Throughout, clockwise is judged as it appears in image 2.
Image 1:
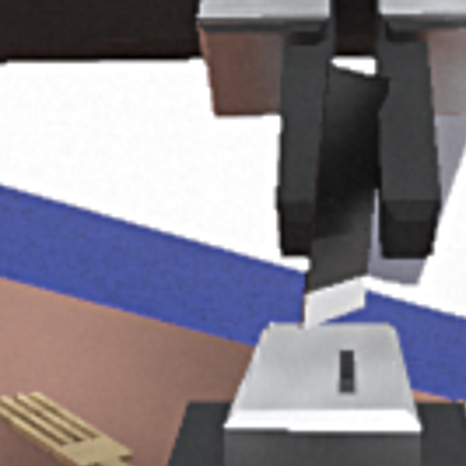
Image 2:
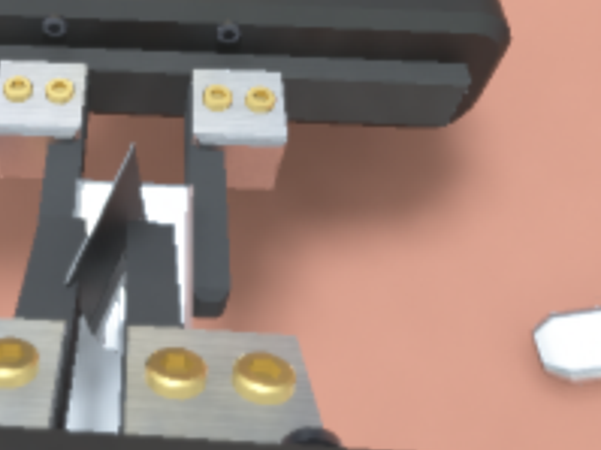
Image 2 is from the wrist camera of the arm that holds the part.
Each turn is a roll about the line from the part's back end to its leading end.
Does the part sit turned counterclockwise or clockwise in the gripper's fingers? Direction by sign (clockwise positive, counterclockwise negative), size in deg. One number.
21
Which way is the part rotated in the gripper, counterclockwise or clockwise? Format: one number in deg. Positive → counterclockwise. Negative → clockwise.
-21
